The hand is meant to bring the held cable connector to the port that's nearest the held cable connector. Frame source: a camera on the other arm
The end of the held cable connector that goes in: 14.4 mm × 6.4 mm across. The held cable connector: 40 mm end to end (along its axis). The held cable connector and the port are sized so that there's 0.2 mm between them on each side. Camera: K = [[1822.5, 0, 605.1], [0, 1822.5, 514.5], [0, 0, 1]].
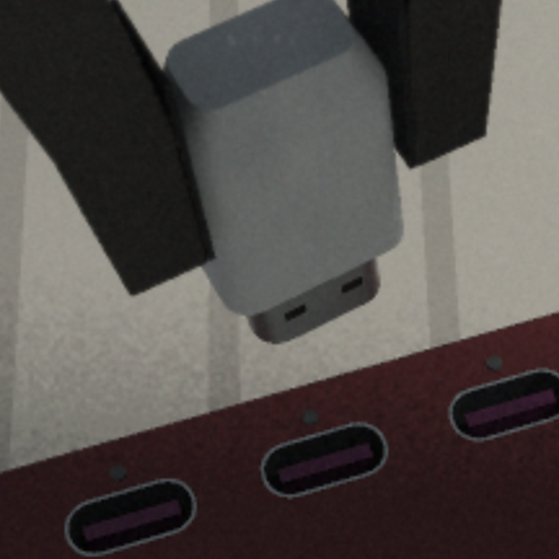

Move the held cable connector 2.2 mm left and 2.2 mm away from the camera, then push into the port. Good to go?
Not yet. Twist the held cable connector 11 deg clockwise, as seen from its tail end. Then make that move, and slide it straight in.
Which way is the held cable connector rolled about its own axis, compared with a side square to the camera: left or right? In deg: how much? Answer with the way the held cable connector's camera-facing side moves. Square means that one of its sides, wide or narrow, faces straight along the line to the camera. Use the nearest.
right, 18 deg
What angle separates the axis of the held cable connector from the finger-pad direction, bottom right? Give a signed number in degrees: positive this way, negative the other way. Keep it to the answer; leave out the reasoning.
1
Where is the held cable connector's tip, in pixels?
(314, 300)
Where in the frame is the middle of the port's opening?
(324, 459)
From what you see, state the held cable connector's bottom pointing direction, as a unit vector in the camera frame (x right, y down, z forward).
[-0.03, 0.42, 0.91]
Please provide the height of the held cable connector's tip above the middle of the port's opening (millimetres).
39.0 mm
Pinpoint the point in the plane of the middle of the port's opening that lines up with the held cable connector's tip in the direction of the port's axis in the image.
(345, 472)
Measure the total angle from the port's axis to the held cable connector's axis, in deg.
1 deg
